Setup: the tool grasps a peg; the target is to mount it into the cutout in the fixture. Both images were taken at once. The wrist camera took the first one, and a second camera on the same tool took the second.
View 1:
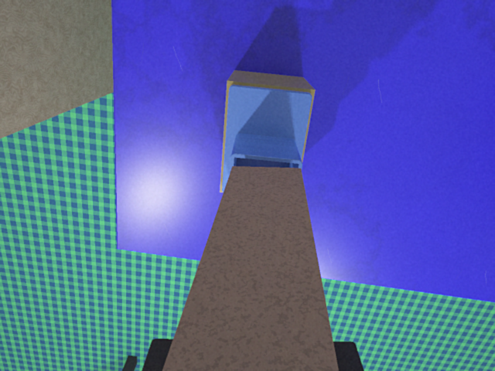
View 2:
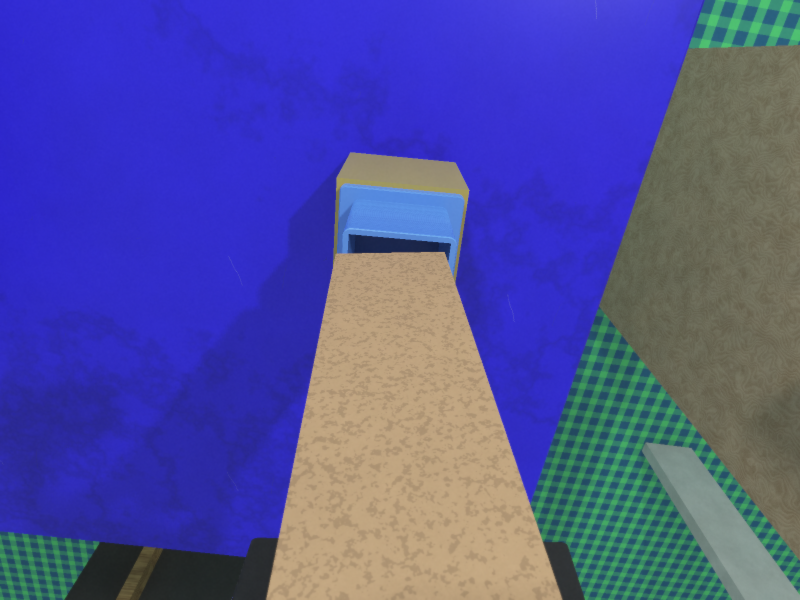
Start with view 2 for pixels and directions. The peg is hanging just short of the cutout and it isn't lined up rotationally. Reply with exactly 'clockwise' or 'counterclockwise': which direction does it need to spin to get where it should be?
clockwise

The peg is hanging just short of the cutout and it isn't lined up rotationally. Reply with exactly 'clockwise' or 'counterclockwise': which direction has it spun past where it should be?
counterclockwise

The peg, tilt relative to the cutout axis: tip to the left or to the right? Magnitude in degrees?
Left, 3°

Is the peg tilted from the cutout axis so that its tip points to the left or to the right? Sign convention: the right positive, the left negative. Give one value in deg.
-3

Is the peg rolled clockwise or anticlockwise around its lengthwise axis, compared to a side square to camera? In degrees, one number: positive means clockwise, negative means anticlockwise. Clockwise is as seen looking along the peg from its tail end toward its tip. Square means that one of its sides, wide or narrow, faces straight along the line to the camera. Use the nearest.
2

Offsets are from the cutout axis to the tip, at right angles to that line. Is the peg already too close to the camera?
No

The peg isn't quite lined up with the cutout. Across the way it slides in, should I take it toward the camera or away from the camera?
toward

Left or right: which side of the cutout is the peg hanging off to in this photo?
left

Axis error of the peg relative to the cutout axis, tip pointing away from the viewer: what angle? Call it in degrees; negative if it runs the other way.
0
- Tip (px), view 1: [265, 198]
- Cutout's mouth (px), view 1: [263, 189]
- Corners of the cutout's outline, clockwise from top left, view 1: [234, 157], [299, 163], [289, 219], [229, 213]
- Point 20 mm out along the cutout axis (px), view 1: [263, 203]
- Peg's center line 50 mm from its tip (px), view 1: [262, 242]
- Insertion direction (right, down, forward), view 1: [0.04, -0.42, 0.91]
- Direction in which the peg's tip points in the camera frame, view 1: [0.08, -0.41, 0.91]
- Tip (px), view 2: [390, 301]
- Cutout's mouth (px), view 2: [395, 285]
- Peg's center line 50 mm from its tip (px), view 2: [394, 371]
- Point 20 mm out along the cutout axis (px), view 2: [394, 306]
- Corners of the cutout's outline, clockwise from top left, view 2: [348, 234], [451, 243], [438, 333], [343, 325]
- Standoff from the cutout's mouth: 14.0 mm
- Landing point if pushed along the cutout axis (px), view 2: [391, 287]
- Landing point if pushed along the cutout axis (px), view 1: [265, 188]
